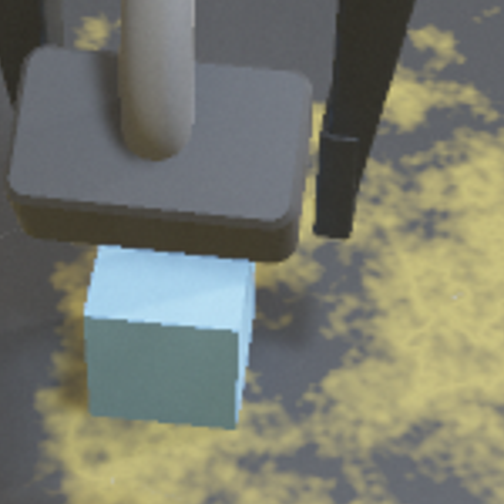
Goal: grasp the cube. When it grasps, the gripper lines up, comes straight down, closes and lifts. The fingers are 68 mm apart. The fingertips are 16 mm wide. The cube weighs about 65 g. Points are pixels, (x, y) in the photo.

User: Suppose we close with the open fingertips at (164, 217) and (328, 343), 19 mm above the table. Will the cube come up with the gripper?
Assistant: No
